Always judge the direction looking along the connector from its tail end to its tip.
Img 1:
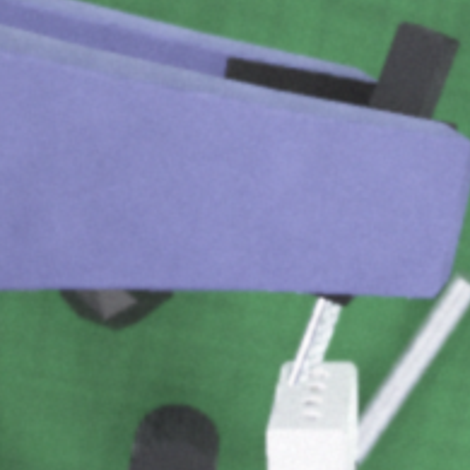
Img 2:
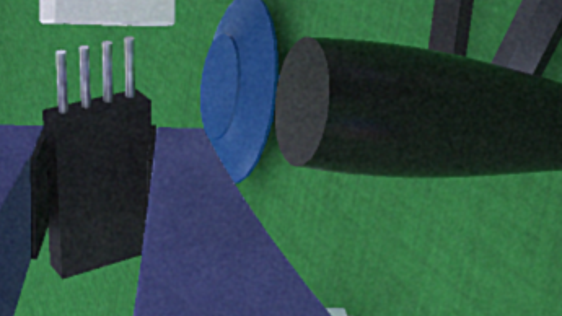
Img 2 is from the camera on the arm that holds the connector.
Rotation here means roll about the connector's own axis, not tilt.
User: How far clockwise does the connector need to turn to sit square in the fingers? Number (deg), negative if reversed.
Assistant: -30
